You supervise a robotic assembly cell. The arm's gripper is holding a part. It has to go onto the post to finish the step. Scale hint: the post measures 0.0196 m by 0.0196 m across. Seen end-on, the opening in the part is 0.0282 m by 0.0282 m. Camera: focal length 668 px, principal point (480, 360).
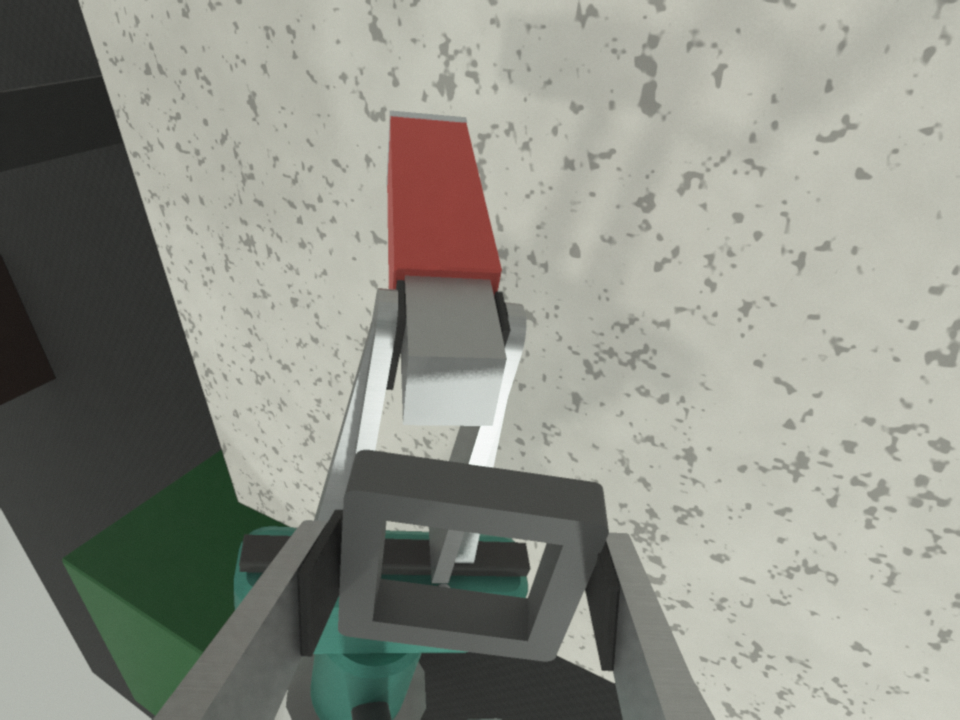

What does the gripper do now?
Swing the part's rear end 9 degrees right and 5 degrees farther from the camera, pivoting on its leading end. Shift the part 6 mm closer to the camera. Then push it straight on.
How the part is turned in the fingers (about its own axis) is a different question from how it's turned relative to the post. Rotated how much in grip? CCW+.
-8°
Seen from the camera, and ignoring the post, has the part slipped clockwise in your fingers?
Yes
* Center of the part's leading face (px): (464, 542)
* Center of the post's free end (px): (453, 393)
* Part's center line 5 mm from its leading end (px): (462, 566)
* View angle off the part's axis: 53 degrees
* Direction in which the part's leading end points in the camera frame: [0.05, -0.60, 0.80]
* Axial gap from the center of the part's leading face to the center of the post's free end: 32 mm
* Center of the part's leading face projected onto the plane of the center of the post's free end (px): (450, 413)
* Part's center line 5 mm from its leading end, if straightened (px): (467, 567)
